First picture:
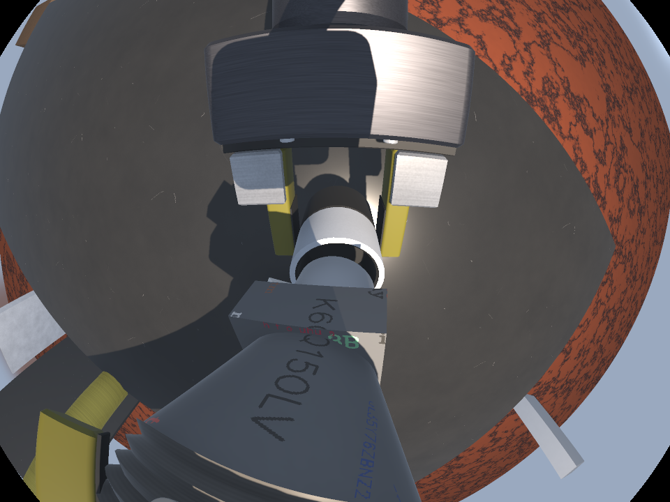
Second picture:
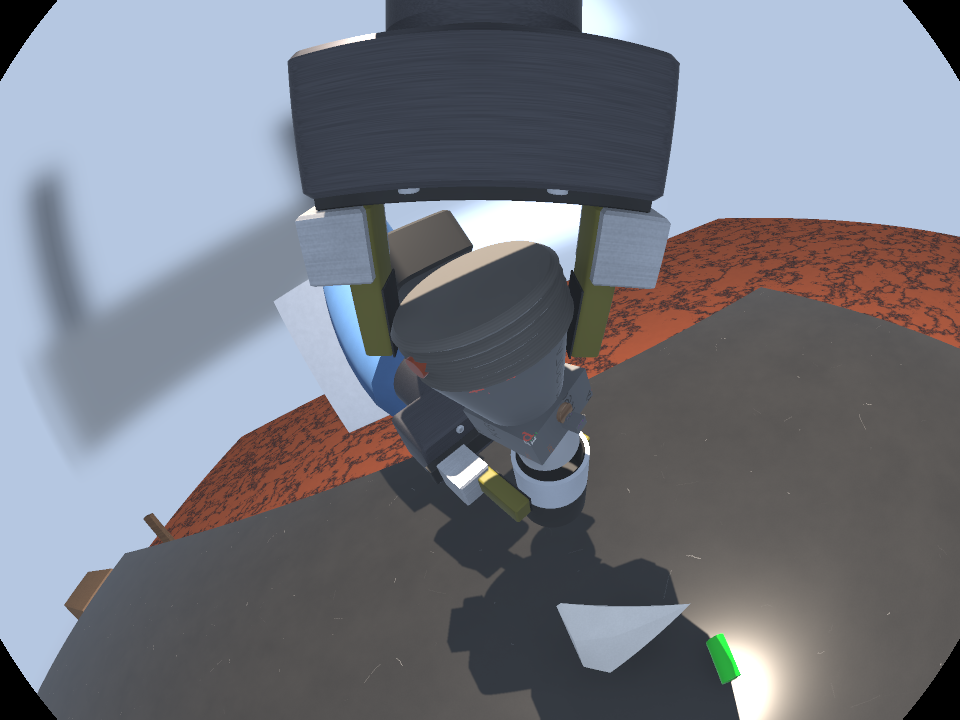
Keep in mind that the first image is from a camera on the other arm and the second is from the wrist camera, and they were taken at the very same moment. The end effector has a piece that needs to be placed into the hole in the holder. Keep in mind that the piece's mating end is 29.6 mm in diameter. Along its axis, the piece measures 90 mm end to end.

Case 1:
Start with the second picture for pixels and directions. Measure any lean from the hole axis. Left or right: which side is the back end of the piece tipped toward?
Left
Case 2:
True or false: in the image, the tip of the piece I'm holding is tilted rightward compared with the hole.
True
